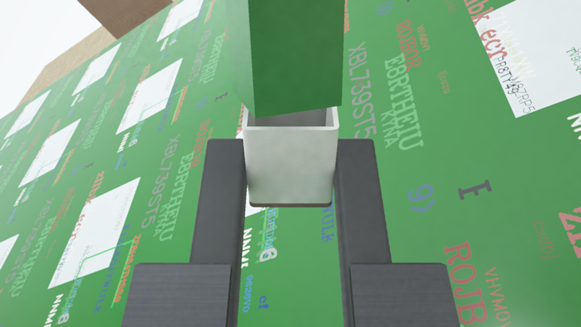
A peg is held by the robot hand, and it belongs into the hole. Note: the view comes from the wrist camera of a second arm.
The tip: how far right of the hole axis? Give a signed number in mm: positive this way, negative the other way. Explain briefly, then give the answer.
Tip at [284, 98], hole at [290, 101]
Gap along the axis ≈ 4.2 mm
Pushed straight in, it lands at [284, 111]
Its miss has a component of 5.9 px left
Scale that way ≈ 3.76 px/mm
Offset = 5.9 / 3.76 = 1.6 mm
Answer: -1.6
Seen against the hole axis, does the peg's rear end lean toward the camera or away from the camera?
Away
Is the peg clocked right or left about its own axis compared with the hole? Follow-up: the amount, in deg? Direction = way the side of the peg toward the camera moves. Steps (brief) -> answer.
Across its tip, its midline runs from [243, 103] to [323, 92]
Matched to the hole, that would run from [241, 99] to [327, 97]
So it's rolled about 20° right
Answer: Right, 20°
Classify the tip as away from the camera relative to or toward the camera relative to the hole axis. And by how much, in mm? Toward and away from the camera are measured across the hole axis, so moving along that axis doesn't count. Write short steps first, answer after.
Tip at [284, 98], hole at [290, 101]
Gap along the axis ≈ 4.2 mm
Pushed straight in, it lands at [284, 111]
Its miss has a component of 10.3 px toward the camera
Scale that way ≈ 2.24 px/mm
Offset = 10.3 / 2.24 = 4.6 mm
Answer: Toward, 4.6 mm
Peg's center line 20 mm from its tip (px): [282, 17]
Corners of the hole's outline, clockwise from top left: [252, 78], [328, 78], [334, 126], [246, 126]
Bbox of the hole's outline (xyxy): [246, 78, 334, 126]
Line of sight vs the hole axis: 54°
